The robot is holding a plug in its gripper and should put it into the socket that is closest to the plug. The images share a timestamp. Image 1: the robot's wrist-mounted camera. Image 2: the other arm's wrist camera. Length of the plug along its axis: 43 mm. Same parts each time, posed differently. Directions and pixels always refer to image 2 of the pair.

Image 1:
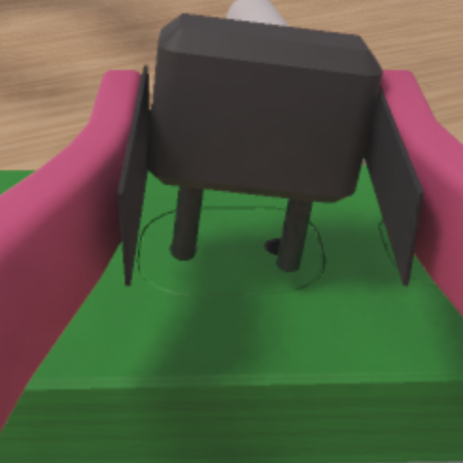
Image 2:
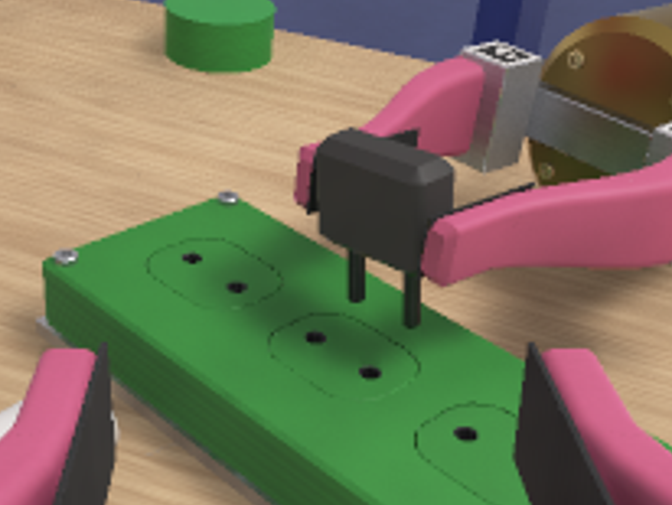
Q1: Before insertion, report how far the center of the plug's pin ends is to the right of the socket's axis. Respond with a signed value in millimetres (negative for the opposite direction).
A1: 8.6
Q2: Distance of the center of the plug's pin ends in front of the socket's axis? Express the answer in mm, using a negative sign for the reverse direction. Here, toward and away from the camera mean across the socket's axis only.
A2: -10.8
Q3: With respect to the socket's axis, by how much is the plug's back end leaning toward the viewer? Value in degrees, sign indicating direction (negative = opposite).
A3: -3
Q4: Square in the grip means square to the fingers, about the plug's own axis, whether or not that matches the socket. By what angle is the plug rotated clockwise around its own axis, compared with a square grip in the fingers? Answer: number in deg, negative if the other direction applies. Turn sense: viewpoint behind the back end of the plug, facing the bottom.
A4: 0
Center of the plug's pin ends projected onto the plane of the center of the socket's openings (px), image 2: [379, 335]

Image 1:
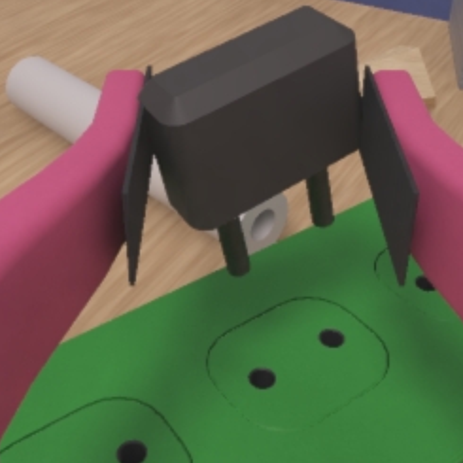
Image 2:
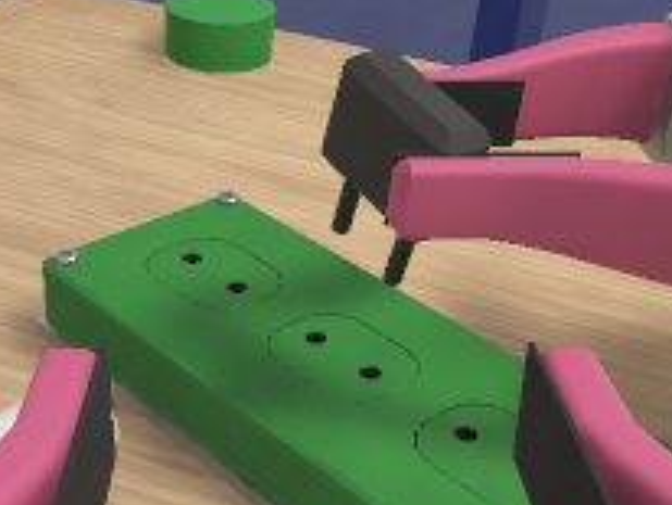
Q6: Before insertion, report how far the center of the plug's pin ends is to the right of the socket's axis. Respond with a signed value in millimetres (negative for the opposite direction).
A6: 2.3
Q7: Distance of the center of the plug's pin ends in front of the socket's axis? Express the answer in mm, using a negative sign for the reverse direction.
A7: 4.2
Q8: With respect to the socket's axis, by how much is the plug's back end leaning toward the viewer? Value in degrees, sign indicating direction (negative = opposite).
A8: 9
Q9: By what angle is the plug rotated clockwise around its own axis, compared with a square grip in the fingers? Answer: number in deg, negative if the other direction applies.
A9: -30
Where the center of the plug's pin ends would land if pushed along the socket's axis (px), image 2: [350, 365]

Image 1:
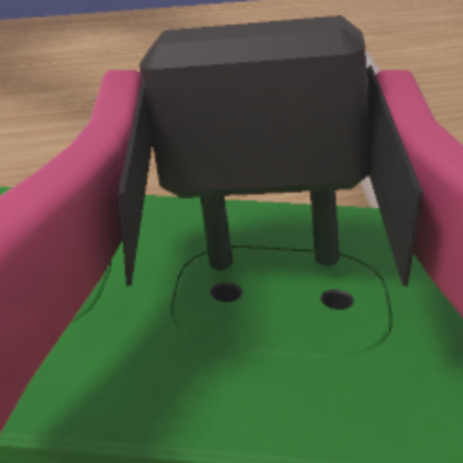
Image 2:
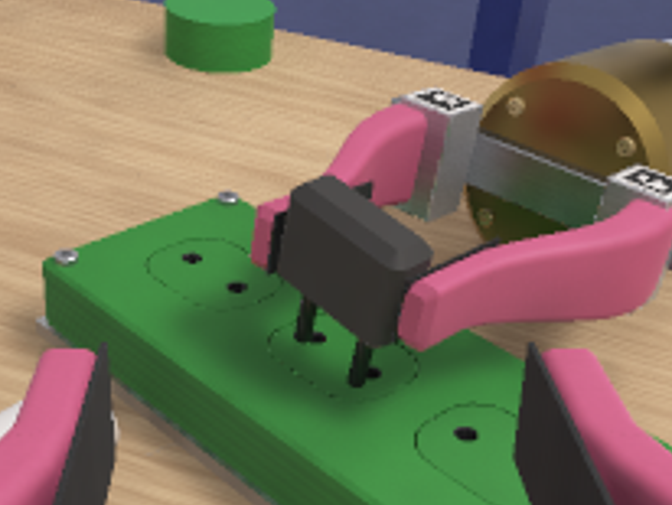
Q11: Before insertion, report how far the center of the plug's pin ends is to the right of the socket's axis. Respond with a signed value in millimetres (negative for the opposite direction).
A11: -3.3
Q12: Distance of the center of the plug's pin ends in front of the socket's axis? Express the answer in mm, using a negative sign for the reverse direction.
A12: 6.1
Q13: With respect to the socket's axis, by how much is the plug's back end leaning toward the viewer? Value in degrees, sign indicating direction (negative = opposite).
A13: 5
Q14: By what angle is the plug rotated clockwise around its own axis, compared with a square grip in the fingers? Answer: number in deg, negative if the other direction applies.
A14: 6
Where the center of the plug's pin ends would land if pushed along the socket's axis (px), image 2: [327, 367]

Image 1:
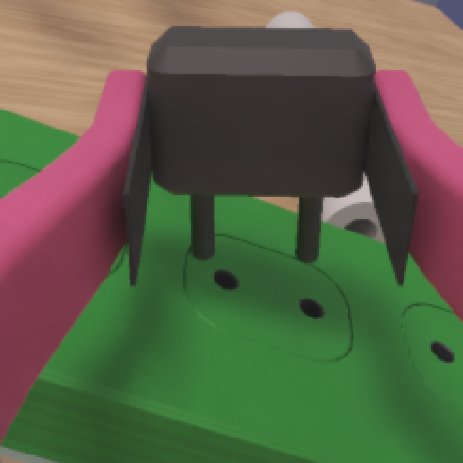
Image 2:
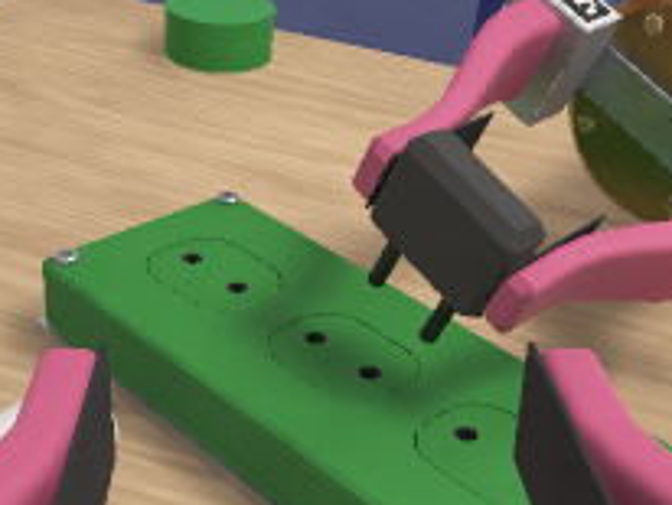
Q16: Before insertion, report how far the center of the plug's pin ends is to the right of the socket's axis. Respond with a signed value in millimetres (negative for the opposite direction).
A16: 12.4
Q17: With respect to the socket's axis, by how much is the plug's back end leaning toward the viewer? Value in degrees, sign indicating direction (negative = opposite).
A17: 14
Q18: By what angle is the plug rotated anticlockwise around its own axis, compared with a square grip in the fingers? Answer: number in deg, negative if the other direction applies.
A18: -2
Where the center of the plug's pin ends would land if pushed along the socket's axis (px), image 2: [392, 359]

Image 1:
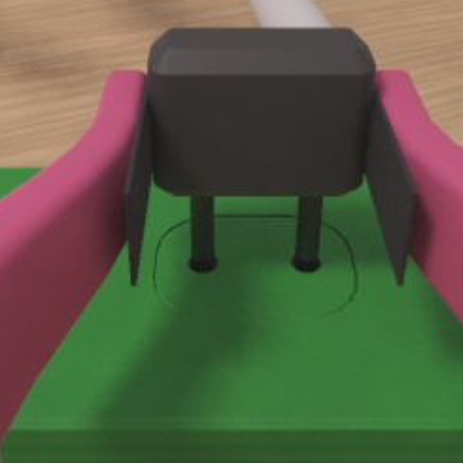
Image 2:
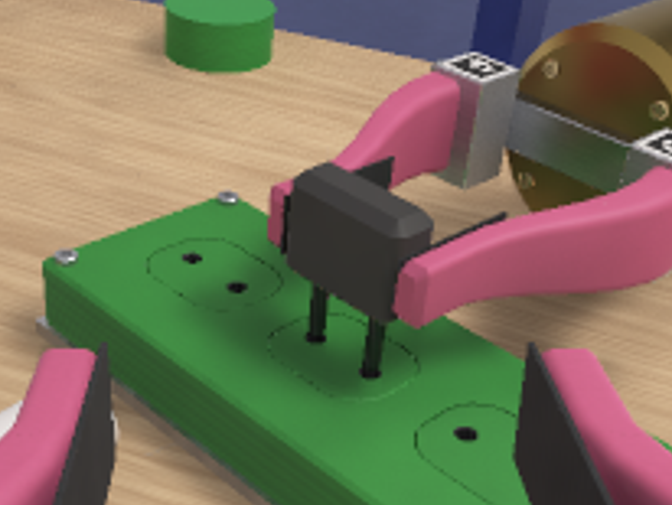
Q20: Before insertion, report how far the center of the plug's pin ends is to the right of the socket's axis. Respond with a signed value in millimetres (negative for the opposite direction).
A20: 0.0
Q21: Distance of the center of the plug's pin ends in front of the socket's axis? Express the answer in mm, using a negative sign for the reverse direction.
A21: 0.0
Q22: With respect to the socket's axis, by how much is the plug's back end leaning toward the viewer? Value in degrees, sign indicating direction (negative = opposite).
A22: 0
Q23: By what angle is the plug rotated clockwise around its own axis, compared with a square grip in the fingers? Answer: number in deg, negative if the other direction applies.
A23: 0
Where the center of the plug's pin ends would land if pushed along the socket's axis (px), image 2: [342, 354]
